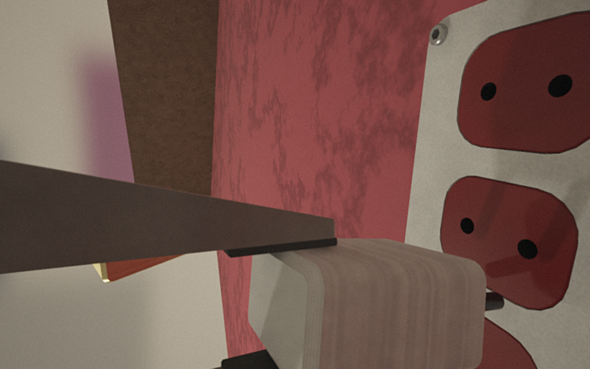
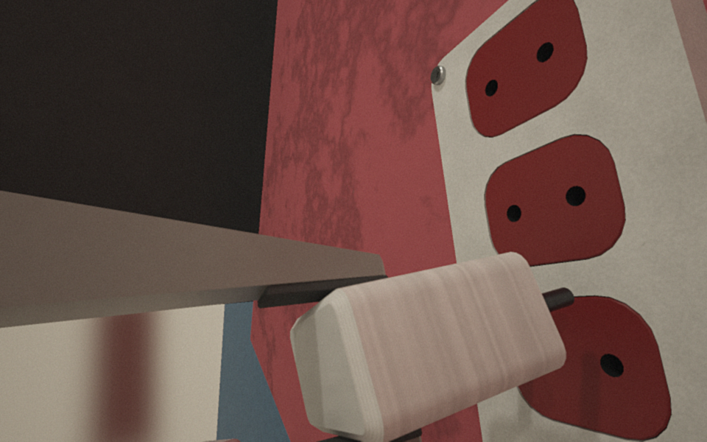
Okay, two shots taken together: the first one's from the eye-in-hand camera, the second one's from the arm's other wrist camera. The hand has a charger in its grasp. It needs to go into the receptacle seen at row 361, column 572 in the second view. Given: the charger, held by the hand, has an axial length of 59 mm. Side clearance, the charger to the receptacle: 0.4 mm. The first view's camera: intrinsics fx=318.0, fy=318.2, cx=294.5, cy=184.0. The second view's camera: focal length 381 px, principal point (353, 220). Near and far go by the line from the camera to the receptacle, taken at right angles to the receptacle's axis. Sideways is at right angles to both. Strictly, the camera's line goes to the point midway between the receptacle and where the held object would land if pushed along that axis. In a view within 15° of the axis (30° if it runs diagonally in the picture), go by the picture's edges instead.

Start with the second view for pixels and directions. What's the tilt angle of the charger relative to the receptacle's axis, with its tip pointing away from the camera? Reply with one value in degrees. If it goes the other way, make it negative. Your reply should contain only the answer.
-5

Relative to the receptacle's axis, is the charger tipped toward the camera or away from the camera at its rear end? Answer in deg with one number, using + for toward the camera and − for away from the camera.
-5

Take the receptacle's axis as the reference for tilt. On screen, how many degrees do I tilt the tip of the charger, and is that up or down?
6°, down

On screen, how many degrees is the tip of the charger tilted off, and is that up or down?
6°, up

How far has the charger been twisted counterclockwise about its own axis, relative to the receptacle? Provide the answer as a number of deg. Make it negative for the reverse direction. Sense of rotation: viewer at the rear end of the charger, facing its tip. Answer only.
11

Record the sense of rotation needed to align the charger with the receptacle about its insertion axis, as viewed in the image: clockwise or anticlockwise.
clockwise
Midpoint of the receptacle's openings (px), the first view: (494, 236)
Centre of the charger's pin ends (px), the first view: (464, 289)
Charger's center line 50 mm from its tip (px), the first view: (307, 301)
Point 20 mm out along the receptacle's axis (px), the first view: (438, 241)
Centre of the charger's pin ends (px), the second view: (535, 304)
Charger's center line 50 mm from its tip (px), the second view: (359, 358)
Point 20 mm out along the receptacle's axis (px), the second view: (519, 375)
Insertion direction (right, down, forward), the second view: [0.88, 0.01, 0.47]
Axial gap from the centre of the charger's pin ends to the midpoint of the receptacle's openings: 9.0 mm
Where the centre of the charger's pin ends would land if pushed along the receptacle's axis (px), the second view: (558, 301)
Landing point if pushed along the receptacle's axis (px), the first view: (488, 285)

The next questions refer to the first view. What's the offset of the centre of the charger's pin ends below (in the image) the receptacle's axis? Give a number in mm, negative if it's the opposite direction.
13.2

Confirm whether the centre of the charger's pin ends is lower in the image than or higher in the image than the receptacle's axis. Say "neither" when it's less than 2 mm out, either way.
Lower
